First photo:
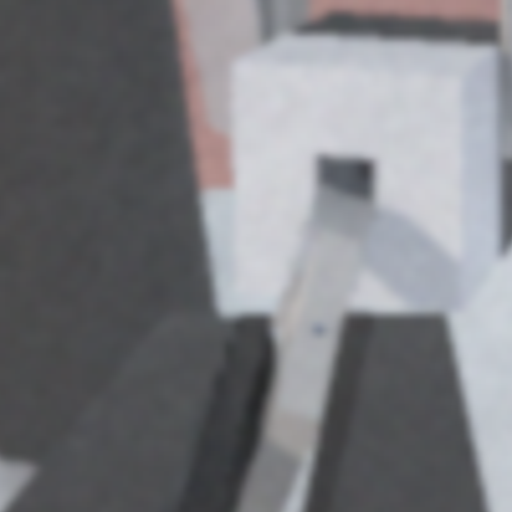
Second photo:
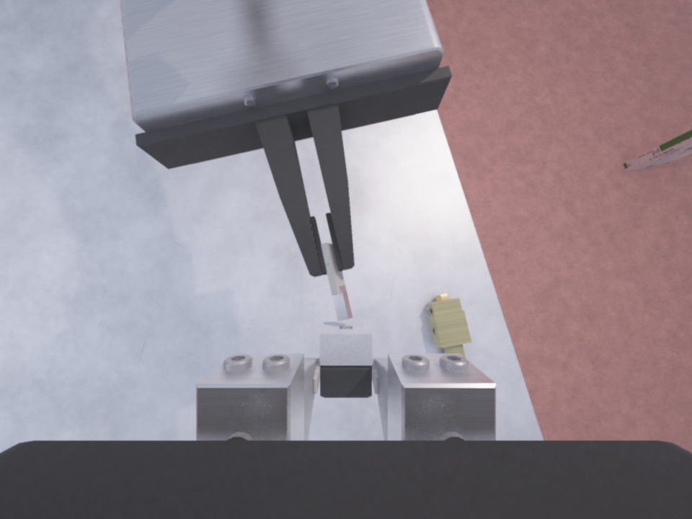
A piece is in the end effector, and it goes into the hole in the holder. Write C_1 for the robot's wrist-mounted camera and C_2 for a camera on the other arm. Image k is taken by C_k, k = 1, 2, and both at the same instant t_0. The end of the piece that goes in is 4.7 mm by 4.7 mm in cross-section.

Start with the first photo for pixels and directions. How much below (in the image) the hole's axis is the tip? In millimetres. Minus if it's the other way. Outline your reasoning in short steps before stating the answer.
Tip at (336, 217), hole at (345, 187)
Gap along the axis ≈ 2.7 mm
Pushed straight in, it lands at (348, 206)
Its miss has a component of 19.2 px toward the bottom of the picture
Scale that way ≈ 12.26 px/mm
Offset = 19.2 / 12.26 = 1.6 mm
Answer: 1.6
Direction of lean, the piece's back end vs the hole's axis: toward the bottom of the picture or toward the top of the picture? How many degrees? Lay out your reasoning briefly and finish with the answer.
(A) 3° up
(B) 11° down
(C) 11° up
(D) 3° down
Tip at (336, 217)
30 mm back along its center line: (278, 458)
If it were straight, that would be at (163, 368)
The difference has a component of 87.8 px toward the bottom of the picture
At about 15.72 px/mm, that's 87.8 / 15.72 = 5.6 mm
Its back end leans asin(5.6 / 30) = 11° that way, so its tip points toward the top of the picture
Answer: B
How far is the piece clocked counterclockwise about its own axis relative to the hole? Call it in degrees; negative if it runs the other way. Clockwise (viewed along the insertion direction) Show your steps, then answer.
Across its tip, its midline runs from (308, 206) to (365, 227)
Matched to the hole, that would run from (306, 217) to (366, 216)
So it's rolled about 23° clockwise
Answer: -23
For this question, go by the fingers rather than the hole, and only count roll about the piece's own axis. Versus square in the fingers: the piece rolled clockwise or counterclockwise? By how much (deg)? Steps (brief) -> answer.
Across its tip, its midline runs from (308, 206) to (365, 227)
Square in the fingers, that would run from (306, 217) to (366, 216)
So it's rolled about 23° clockwise
Answer: 23° clockwise
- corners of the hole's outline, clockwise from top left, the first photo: (315, 153), (376, 158), (376, 220), (316, 215)
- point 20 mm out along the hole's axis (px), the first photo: (244, 272)
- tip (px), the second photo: (345, 319)
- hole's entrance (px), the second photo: (346, 327)
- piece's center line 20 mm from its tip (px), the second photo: (334, 271)
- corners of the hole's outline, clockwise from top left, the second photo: (339, 325), (352, 325), (352, 329), (339, 329)
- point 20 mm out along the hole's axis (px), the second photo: (346, 276)
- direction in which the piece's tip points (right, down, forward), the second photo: [0.22, 0.96, -0.17]
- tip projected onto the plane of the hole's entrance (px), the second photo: (345, 326)
